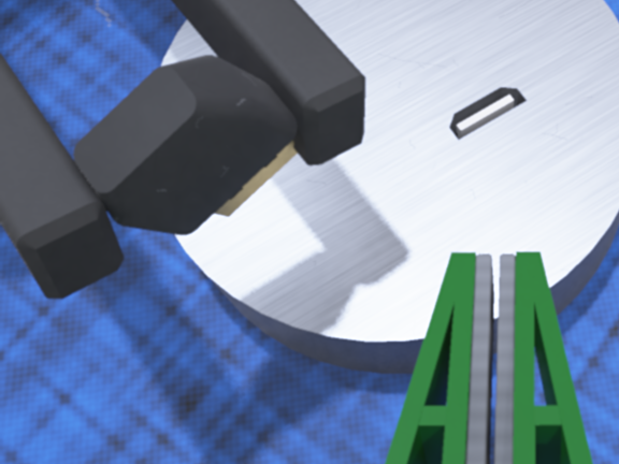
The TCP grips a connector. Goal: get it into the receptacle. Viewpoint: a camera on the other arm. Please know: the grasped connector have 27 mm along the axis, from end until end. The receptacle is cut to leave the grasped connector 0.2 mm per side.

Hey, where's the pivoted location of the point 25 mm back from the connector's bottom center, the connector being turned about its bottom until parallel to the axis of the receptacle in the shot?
(201, 68)
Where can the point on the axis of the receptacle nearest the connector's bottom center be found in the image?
(482, 12)
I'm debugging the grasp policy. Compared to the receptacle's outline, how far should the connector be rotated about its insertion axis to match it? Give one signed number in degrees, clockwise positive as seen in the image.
5°
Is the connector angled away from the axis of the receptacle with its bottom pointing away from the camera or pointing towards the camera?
Away
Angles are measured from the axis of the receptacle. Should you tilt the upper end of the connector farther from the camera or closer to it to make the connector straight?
farther
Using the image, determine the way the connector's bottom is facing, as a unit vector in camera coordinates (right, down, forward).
[0.21, 0.16, 0.96]
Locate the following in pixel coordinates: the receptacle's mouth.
(485, 110)
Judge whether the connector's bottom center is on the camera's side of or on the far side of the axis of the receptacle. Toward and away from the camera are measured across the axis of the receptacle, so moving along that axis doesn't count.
Camera's side
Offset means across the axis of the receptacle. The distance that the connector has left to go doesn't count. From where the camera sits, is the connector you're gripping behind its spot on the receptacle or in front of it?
In front
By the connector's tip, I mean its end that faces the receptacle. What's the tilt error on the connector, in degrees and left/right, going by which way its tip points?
17° right
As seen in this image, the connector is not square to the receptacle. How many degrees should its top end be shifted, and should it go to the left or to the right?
17 degrees, to the right
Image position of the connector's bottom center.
(258, 170)
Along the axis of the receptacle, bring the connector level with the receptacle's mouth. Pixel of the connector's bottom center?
(301, 247)
